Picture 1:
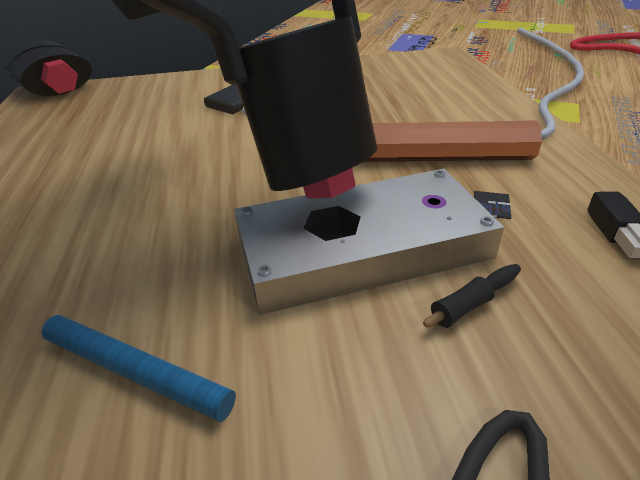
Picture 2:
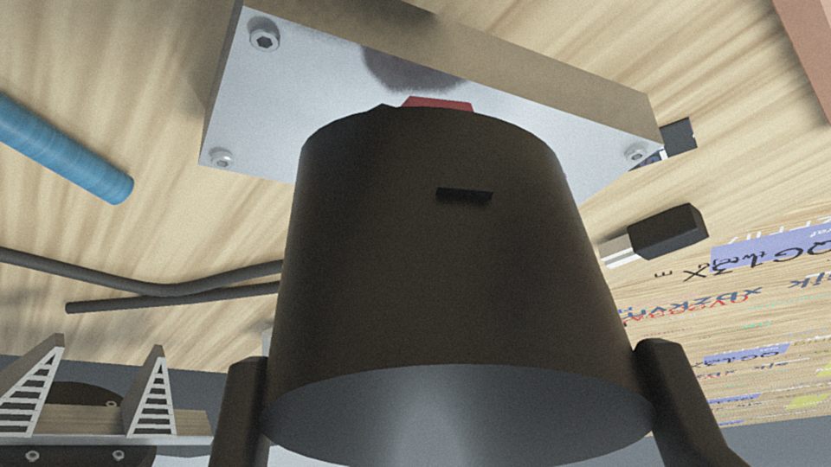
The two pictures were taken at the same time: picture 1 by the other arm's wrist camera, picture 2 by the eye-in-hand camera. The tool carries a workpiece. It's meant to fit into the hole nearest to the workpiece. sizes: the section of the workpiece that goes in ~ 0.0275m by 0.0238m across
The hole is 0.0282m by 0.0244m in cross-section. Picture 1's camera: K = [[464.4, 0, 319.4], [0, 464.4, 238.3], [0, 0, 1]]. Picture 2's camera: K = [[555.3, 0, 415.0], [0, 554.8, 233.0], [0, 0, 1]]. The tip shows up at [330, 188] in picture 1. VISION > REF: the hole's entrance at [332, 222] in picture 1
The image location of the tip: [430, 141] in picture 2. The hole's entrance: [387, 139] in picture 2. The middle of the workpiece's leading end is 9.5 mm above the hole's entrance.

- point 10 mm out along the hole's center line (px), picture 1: [331, 204]
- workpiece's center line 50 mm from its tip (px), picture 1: [303, 82]
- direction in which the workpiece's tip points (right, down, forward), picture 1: [0.24, 0.87, 0.43]
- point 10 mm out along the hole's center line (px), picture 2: [389, 171]
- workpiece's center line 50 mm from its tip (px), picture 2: [451, 315]
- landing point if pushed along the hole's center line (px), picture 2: [427, 109]
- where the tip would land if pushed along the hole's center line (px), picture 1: [331, 204]
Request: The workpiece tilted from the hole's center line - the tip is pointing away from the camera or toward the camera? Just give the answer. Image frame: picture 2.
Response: away
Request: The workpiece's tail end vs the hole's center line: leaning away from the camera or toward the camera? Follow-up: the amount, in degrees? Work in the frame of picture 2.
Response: toward, 17°
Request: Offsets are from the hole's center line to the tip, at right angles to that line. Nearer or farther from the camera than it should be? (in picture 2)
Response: nearer
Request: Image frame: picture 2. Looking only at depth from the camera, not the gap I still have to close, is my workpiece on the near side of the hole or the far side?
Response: It's on the near side.
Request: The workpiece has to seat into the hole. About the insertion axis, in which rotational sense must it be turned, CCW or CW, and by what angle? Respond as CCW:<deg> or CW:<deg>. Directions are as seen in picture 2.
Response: CW:17
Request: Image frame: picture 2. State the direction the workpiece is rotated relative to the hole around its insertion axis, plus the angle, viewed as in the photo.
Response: counterclockwise, 17°
